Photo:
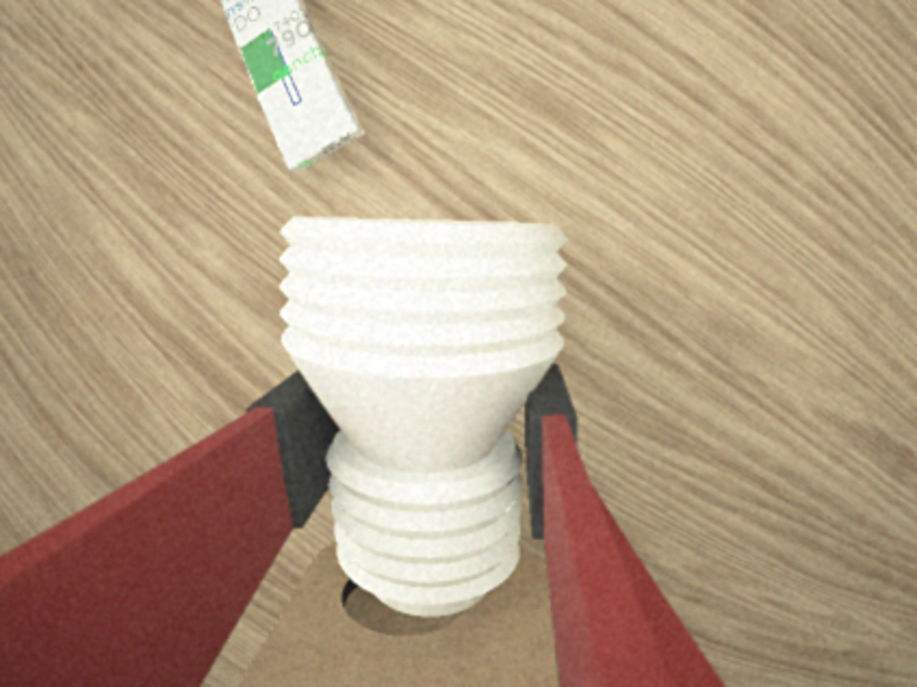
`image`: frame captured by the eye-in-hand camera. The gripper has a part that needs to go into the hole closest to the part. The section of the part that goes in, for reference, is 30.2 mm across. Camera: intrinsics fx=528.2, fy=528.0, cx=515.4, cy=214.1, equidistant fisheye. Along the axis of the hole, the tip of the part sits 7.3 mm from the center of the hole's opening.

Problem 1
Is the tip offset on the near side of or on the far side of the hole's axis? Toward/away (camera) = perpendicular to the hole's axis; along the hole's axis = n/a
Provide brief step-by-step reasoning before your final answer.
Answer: Tip at (429,578), hole at (405,593)
Gap along the axis ≈ 7.3 mm
Pushed straight in, it lands at (431,599)
Its miss has a component of 7.3 px to the near side
Scale that way ≈ 2.42 px/mm
Offset = 7.3 / 2.42 = 3.0 mm
Final answer: Near side
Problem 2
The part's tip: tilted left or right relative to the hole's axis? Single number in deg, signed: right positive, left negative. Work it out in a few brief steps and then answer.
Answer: Tip at (429,578)
50 mm back along its center line: (423,396)
If it were straight, that would be at (417,395)
The difference has a component of 5.8 px right
At about 4.7 px/mm, that's 5.8 / 4.7 = 1.2 mm
Its tail end leans asin(1.2 / 50) = 1° that way, so its tip points left
Final answer: -1
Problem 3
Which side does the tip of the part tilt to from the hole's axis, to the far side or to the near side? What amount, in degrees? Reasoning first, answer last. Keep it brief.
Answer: If it were straight, the part would be seen about 51° from end-on
It's seen about 50° from end-on
Its tail end leans 51 - 50 = 1° to the near side, so its tip points to the far side
Final answer: 1° to the far side
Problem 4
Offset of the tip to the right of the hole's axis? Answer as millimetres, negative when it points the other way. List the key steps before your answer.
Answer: Tip at (429,578), hole at (405,593)
Gap along the axis ≈ 7.3 mm
Pushed straight in, it lands at (431,599)
Its miss has a component of 26.0 px right
Scale that way ≈ 3.96 px/mm
Offset = 26.0 / 3.96 = 6.6 mm
Final answer: 6.6
